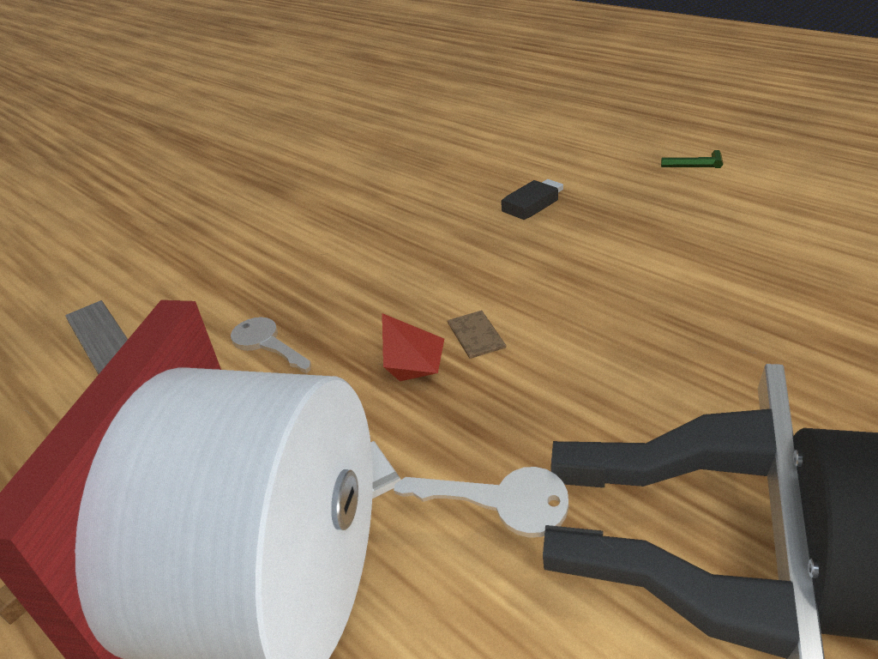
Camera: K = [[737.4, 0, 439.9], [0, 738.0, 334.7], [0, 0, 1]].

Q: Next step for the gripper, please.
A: Roll the held part 13° clockwise, as seen from its rear end. Move the held part 5 mm down in the image and 30 mm toward the camera. Then push it straight in.
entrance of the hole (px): (349, 500)
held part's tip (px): (395, 488)
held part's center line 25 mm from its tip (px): (469, 495)
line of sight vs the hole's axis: 71°
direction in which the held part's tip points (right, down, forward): [-0.97, -0.04, 0.22]
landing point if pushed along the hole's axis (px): (379, 487)
